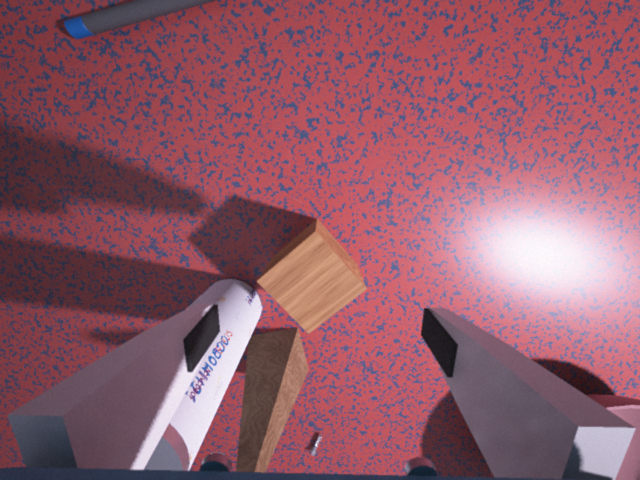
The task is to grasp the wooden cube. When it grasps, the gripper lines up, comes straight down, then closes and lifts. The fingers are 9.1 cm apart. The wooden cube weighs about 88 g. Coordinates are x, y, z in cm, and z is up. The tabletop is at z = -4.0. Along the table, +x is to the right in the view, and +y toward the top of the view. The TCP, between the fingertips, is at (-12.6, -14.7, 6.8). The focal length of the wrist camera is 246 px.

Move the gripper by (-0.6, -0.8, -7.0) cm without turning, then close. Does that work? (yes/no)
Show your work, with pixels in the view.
Open fingertips: (251, 275) and (375, 277)
Their height above the table: 3.7 cm
Way in: clear.
The fingers overlap it by 1.5 cm from their tips.
Width at the pads: 7.3 cm
Once gripped, the pads press on it head-on.
Weight: about 88 g
Center of mass: (313, 271), 0.0 cm horizontally from the middle of where it's gripped
The pads can hold that.
Answer: yes

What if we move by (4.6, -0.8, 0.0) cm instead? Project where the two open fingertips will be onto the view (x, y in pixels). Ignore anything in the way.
(321, 333) and (522, 337)

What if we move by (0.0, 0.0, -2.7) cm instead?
(239, 291) and (402, 294)

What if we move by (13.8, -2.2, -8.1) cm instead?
(439, 287) and (555, 289)

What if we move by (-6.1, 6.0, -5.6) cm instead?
(147, 180) and (295, 182)

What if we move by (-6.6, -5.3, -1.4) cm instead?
(122, 387) and (284, 390)

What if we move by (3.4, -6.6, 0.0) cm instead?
(297, 433) and (476, 437)

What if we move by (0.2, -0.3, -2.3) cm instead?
(240, 300) and (408, 303)

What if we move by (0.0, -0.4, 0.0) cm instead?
(220, 326) and (420, 330)
